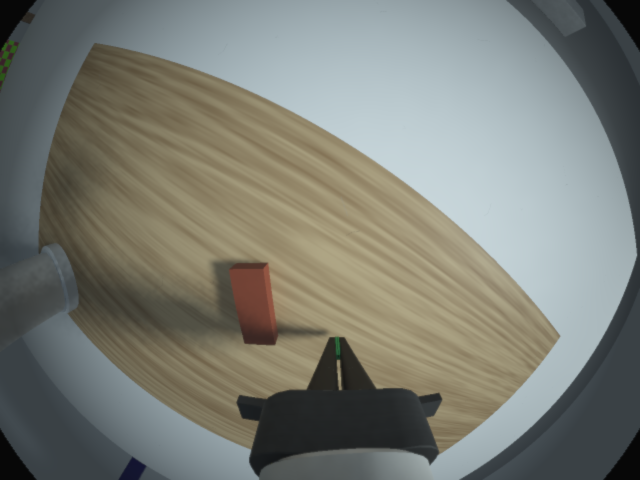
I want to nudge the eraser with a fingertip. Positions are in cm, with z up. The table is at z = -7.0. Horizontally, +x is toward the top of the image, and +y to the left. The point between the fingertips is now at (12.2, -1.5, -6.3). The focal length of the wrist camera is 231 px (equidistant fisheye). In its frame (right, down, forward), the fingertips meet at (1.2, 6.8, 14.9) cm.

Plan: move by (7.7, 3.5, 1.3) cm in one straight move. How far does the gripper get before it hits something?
All the way

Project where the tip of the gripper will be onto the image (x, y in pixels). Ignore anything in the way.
(275, 231)

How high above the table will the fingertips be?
2.0 cm
